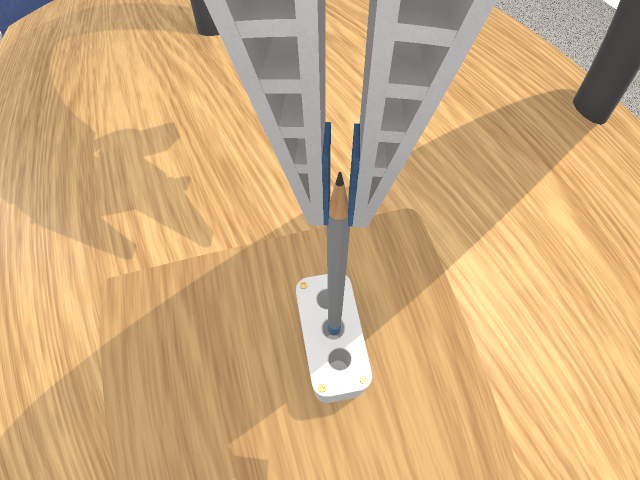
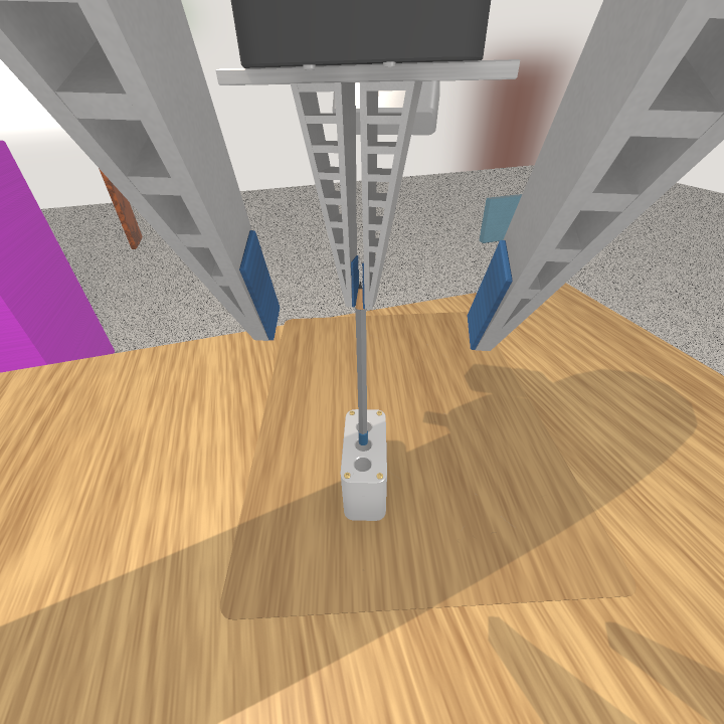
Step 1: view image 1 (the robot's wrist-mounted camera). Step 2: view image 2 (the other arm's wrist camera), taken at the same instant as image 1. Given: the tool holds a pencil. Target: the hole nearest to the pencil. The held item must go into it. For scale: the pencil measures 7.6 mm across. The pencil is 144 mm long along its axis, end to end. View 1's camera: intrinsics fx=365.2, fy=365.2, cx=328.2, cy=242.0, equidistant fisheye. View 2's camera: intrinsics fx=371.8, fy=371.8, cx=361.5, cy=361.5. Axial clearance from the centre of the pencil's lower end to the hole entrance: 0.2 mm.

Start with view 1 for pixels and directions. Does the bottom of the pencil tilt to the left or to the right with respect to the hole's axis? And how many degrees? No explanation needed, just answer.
0 deg
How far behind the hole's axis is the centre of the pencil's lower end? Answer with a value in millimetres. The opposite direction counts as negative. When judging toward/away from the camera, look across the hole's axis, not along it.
-1
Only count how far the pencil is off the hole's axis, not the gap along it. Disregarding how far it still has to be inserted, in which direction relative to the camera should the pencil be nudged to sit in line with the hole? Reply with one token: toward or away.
away
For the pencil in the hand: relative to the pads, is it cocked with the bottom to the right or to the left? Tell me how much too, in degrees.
0 deg
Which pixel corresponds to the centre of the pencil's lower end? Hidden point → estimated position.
[334, 329]
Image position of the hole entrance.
[333, 328]
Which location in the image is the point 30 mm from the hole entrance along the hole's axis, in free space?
[334, 312]
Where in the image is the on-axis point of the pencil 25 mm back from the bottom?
[334, 317]
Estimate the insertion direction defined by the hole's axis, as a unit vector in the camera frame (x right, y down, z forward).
[0.00, 0.49, 0.87]
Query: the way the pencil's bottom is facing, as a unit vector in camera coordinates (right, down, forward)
[0.00, 0.49, 0.87]
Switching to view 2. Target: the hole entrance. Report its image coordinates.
[363, 444]
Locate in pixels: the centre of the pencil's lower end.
[363, 442]
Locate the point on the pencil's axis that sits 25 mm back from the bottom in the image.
[362, 421]
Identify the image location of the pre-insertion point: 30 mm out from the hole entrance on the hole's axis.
[362, 418]
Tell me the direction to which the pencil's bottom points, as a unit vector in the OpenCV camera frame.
[0.01, 0.79, 0.61]
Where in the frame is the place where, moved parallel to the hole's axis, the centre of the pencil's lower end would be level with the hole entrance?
[363, 442]
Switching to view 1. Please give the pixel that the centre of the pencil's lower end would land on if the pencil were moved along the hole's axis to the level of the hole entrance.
[334, 330]
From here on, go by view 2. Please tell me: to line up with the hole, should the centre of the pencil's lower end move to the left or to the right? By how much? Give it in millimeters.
0 mm
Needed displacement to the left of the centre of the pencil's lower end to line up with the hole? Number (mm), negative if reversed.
0
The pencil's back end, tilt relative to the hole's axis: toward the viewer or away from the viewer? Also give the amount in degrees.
0 deg
